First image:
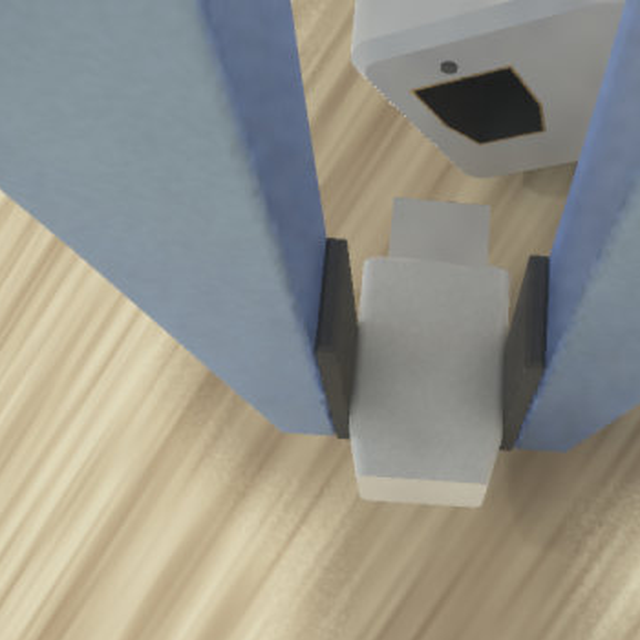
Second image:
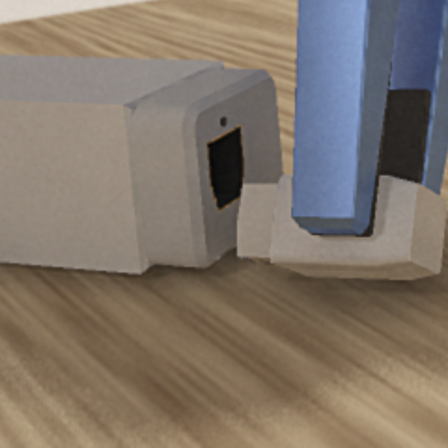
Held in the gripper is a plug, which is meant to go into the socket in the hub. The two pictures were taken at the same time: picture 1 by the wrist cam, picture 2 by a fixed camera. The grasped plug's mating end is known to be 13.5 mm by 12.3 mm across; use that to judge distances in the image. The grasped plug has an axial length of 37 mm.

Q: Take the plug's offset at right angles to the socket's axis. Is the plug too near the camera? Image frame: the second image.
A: Yes

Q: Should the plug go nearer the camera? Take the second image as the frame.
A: No

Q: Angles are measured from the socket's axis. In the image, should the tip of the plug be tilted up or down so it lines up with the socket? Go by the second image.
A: up

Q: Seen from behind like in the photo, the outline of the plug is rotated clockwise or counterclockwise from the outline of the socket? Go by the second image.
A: clockwise

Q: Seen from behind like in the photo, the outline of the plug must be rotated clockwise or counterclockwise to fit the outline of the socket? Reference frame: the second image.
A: counterclockwise

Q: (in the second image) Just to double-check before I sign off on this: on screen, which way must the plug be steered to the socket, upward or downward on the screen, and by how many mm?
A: Upward, 10.6 mm

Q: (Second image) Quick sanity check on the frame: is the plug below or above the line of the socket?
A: Below

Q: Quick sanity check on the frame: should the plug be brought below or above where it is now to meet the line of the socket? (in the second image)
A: Above
